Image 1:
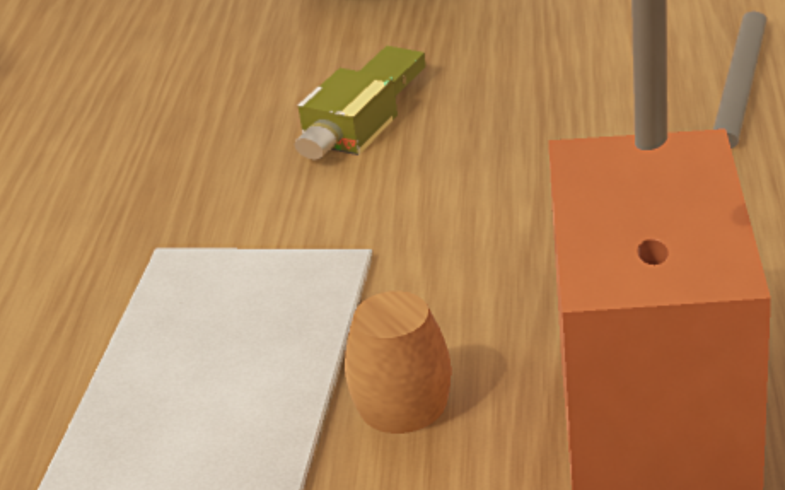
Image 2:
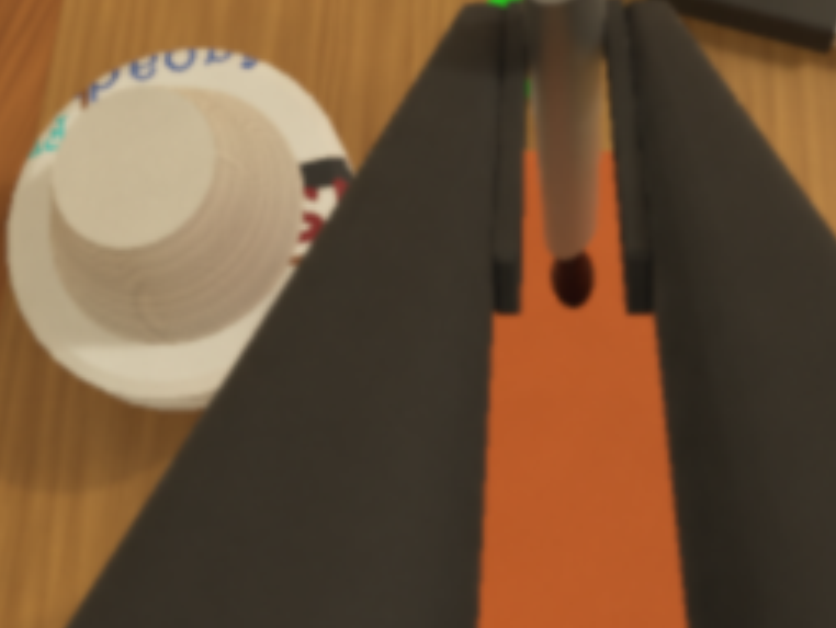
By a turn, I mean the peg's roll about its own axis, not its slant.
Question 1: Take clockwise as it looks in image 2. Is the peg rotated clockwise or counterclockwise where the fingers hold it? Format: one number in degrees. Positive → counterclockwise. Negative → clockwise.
-30
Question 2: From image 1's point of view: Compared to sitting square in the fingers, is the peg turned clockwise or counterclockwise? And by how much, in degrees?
clockwise, 30 degrees
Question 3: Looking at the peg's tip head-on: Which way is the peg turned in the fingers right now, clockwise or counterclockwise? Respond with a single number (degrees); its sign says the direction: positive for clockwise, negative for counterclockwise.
-30
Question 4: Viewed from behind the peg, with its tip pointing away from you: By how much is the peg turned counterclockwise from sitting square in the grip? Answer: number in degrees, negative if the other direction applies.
-30
